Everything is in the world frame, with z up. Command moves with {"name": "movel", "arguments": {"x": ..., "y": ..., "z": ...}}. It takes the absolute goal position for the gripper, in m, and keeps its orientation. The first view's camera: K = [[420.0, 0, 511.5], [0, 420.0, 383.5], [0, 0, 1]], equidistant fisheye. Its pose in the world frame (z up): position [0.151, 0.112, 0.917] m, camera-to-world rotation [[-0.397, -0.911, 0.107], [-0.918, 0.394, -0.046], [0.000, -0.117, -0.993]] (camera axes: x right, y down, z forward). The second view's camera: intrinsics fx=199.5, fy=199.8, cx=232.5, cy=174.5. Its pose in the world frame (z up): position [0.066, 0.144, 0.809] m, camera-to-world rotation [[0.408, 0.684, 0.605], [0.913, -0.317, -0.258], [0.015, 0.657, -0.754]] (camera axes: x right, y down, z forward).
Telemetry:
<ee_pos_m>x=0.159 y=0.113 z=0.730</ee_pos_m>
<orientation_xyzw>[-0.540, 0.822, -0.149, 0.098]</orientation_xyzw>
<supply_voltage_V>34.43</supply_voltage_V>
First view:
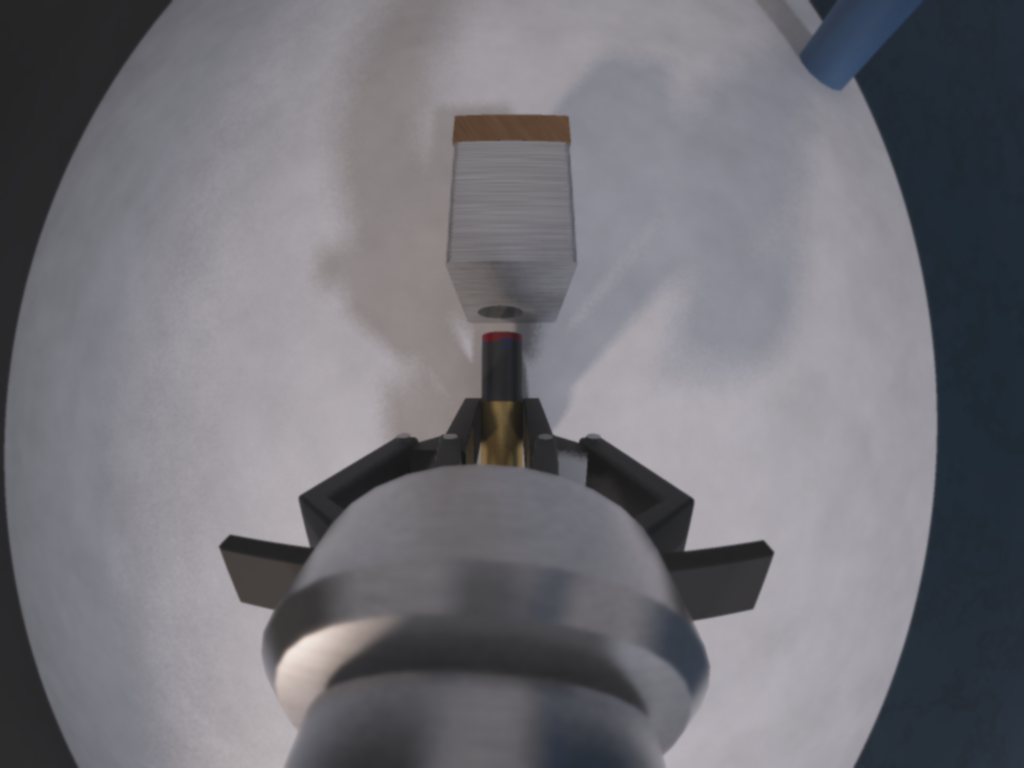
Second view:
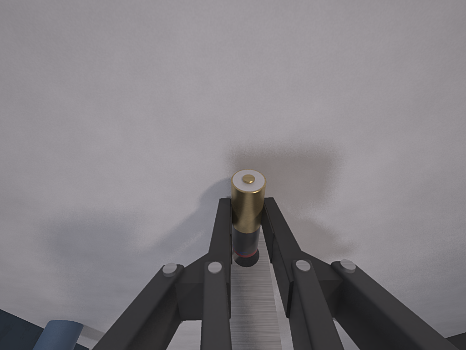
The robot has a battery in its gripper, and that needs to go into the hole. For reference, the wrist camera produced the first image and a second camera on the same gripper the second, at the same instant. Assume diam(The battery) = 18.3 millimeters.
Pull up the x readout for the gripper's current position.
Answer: 0.159 m

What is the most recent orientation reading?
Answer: [-0.540, 0.822, -0.149, 0.098]

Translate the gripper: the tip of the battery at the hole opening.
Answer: {"name": "movel", "arguments": {"x": 0.169, "y": 0.110, "z": 0.731}}
